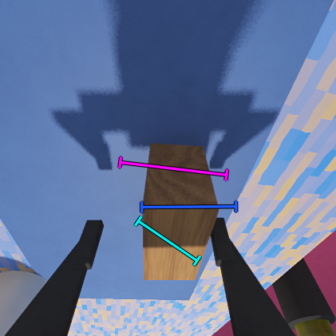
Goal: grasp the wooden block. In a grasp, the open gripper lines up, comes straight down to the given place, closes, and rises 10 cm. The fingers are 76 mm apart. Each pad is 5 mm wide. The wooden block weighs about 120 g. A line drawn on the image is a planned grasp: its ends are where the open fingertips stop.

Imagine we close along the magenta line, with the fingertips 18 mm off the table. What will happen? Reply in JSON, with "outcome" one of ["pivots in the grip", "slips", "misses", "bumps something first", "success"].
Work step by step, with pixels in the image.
Open fingertips: [120, 162] and [226, 174]
Way in: clear.
The fingers overlap it by 43 mm from their tips.
Width at the pads: 40 mm
Once gripped, the pads press on it about 5° from head-on.
Weight: about 120 g
Center of mass: [173, 213], 34 mm horizontally from the middle of where it's gripped
The pads can hold that.
Answer: {"outcome": "success"}
